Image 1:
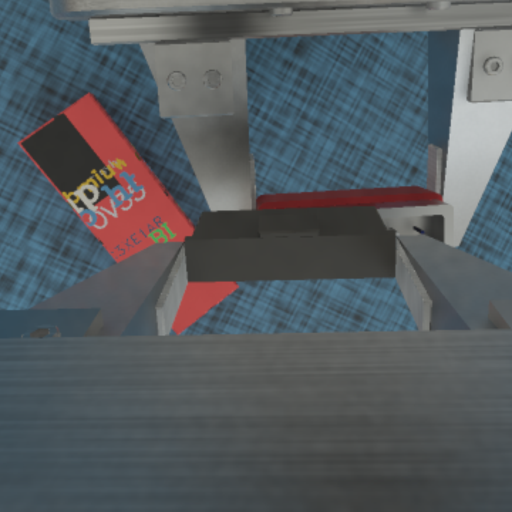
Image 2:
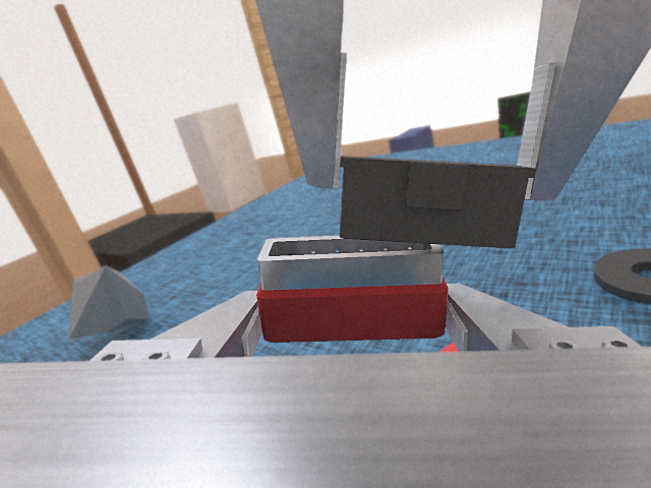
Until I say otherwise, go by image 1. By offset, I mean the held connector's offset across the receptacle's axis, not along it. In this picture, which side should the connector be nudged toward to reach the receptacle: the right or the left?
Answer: It should be nudged toward the right.

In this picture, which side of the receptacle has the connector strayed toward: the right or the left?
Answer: It has strayed toward the left.

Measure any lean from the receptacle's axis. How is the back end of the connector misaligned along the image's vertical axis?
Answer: Tilted down

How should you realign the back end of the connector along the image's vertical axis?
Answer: Tilt it up

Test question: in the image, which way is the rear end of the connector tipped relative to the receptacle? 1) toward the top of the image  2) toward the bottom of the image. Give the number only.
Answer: 2

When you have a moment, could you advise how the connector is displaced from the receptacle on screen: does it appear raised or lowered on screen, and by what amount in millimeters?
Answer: Raised, 3.6 mm

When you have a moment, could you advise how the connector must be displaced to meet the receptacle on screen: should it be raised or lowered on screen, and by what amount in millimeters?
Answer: Lowered, 3.6 mm

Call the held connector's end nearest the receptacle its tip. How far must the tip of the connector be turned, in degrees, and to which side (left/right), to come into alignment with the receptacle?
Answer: 6 degrees, left

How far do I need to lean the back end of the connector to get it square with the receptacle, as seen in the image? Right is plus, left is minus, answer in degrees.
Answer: 6°

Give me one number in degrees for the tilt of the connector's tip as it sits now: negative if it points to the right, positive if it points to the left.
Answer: -6°
